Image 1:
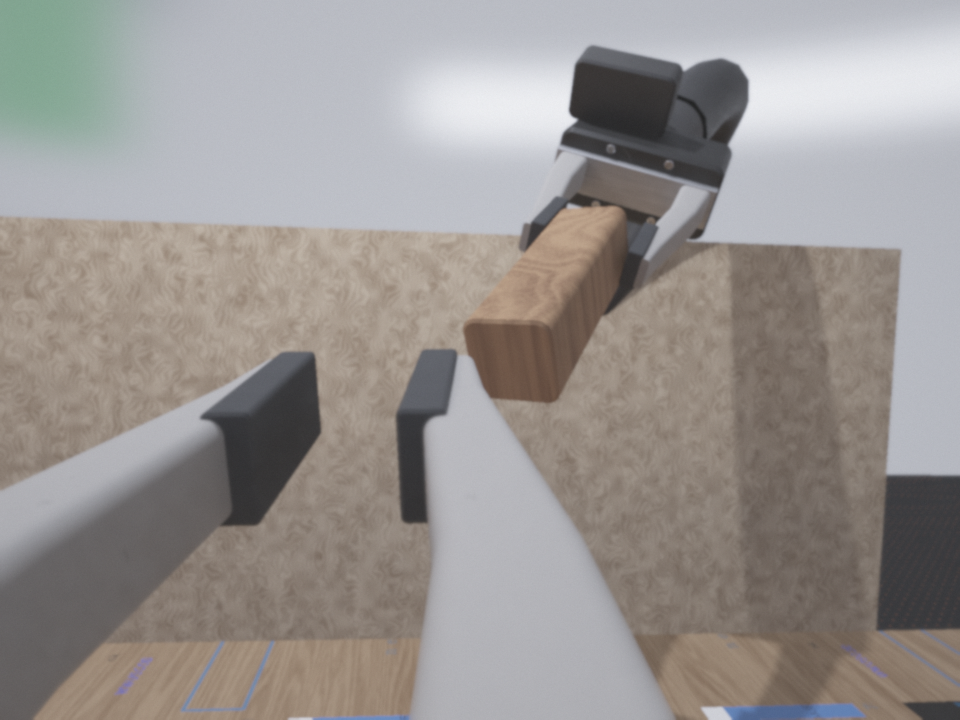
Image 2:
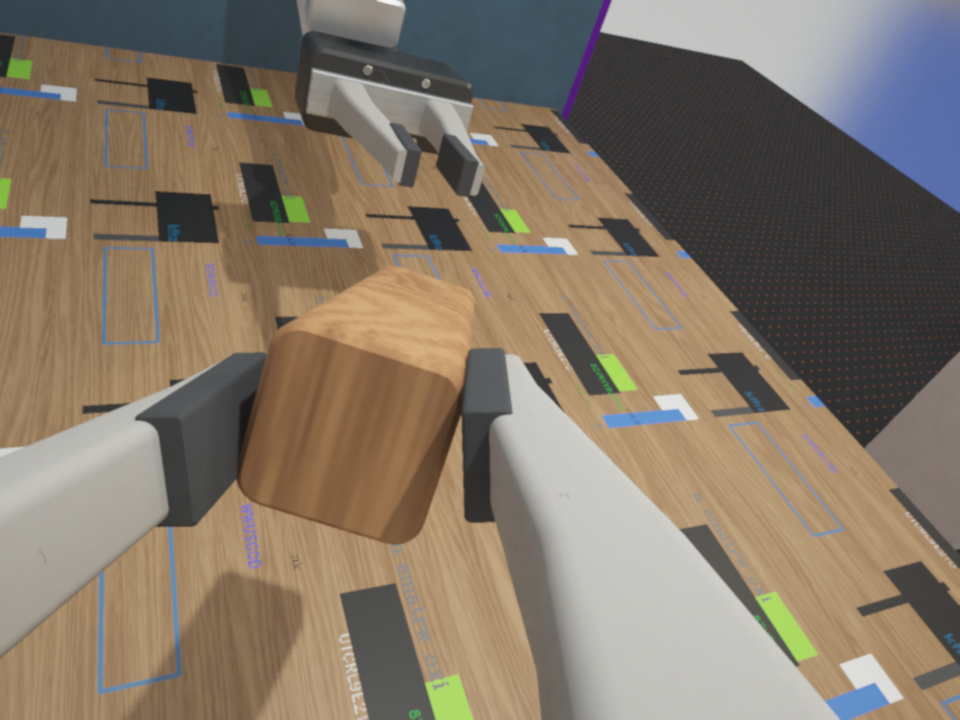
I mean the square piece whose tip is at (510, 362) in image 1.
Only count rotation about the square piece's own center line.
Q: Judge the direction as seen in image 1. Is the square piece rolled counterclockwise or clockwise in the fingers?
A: Counterclockwise

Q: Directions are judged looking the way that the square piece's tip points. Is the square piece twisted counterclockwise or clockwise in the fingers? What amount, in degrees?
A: Clockwise, 19.4°

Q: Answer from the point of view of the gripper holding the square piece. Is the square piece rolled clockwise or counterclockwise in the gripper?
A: Clockwise

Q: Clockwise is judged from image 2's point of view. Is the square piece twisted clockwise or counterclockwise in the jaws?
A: Clockwise
